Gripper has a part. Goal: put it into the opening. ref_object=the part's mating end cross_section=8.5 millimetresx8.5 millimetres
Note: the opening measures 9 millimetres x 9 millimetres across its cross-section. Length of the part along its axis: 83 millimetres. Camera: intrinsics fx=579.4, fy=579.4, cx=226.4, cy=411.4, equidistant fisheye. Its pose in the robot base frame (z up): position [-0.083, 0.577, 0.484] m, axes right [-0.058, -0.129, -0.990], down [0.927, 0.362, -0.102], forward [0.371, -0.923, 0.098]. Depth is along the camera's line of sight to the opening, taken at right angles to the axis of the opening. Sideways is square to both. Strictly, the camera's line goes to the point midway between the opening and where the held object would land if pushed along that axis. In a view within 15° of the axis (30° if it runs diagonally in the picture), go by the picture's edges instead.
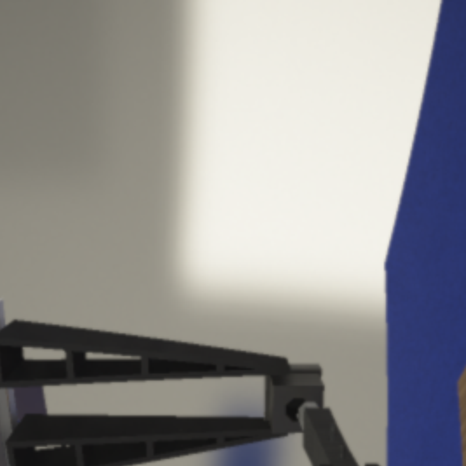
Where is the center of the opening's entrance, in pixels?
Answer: [298, 410]
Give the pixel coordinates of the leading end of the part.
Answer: [309, 412]
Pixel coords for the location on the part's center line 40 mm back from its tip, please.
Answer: [330, 458]
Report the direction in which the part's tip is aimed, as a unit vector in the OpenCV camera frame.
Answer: [-0.03, -0.34, 0.94]
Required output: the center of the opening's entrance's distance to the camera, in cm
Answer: 22.3 cm
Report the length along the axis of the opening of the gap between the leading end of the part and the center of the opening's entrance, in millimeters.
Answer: 10.8 mm
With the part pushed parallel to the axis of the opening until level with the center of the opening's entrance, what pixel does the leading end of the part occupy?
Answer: [305, 402]
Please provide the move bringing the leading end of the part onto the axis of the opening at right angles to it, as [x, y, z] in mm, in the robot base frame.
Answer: [3.4, 0.3, 2.5]
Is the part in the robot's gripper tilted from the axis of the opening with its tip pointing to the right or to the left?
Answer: left
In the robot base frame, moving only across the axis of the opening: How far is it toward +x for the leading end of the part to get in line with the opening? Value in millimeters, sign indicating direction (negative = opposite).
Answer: 3.4
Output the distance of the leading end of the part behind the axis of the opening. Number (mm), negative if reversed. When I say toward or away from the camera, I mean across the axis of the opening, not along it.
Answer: -2.1
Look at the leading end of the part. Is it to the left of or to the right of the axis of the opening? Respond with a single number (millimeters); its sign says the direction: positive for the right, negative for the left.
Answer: 3.7
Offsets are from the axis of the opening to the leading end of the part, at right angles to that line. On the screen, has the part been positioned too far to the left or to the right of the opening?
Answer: It has been positioned too far to the right.
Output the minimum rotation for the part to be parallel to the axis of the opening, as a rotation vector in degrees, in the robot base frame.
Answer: [1, 0, -2]
